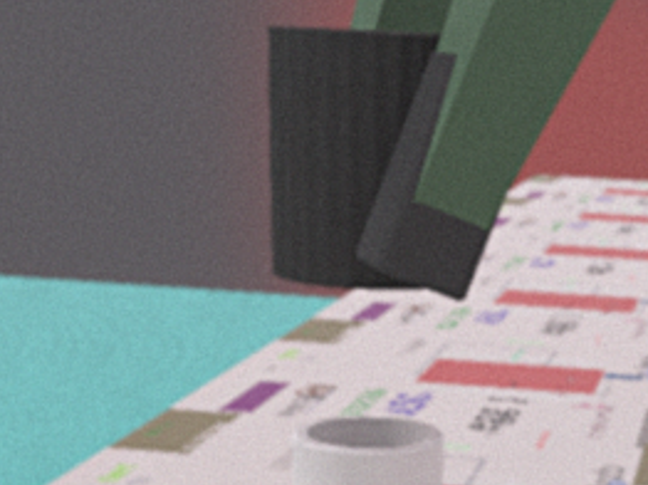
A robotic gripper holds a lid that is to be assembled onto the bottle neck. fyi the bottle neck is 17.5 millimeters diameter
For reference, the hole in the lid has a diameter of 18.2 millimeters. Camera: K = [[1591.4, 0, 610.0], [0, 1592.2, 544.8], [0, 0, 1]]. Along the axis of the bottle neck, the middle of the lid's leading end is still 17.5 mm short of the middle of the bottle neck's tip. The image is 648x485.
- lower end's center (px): (374, 273)
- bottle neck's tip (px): (368, 432)
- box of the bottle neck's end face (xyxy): [292, 414, 443, 452]
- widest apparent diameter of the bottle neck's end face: 151 px
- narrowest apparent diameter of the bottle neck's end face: 38 px
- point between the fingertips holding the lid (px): (369, 255)
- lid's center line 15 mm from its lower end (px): (374, 142)
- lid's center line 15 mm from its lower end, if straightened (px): (374, 142)
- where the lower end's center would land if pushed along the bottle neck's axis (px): (373, 419)
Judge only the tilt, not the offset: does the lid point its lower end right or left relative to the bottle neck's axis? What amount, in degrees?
0 deg
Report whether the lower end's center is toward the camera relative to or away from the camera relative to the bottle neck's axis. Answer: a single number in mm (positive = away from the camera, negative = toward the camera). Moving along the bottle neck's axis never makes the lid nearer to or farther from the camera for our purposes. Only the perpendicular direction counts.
+6.1
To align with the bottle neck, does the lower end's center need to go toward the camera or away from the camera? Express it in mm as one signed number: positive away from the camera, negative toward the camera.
-6.1
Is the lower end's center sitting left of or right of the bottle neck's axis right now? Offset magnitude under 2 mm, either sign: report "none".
none
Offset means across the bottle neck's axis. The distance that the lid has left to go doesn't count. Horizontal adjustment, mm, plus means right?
-0.6 mm
